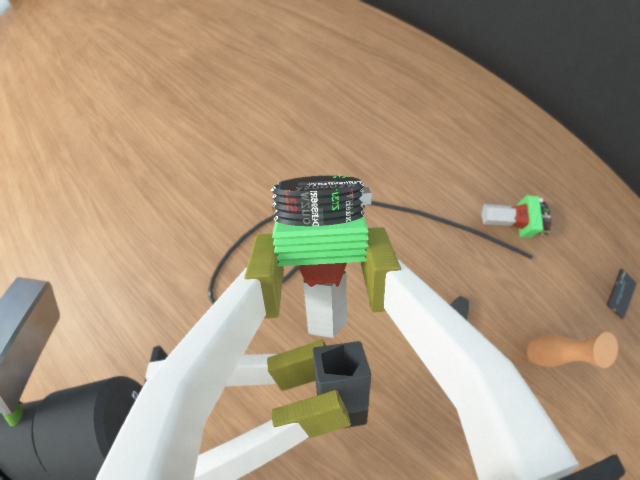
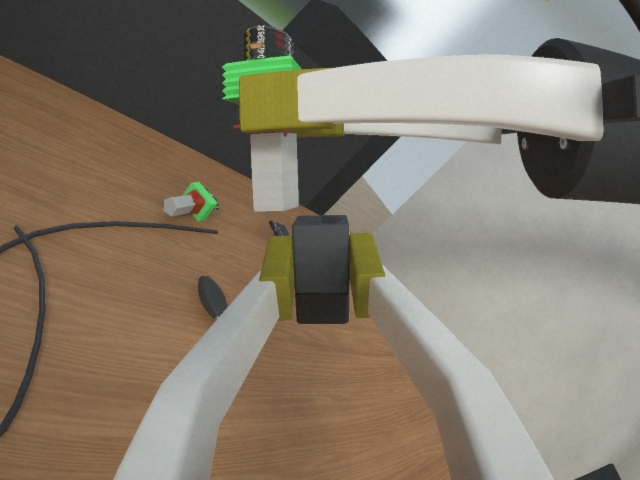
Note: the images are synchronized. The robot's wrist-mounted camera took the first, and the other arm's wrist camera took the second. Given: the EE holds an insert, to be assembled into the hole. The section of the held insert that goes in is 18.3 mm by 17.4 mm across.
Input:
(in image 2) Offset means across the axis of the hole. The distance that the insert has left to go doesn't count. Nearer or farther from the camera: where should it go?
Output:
farther
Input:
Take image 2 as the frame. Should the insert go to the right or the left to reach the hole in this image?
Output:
The right
